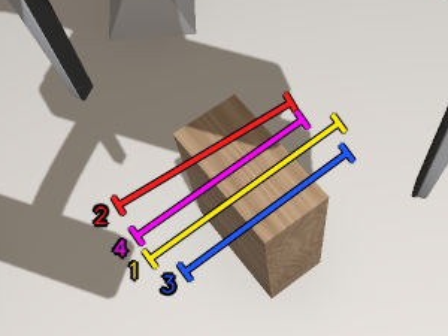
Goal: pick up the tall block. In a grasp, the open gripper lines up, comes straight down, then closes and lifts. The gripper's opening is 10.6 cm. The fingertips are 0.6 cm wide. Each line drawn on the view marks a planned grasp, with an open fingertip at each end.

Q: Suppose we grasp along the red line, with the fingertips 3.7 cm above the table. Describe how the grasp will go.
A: The fingers miss it, and close on air.
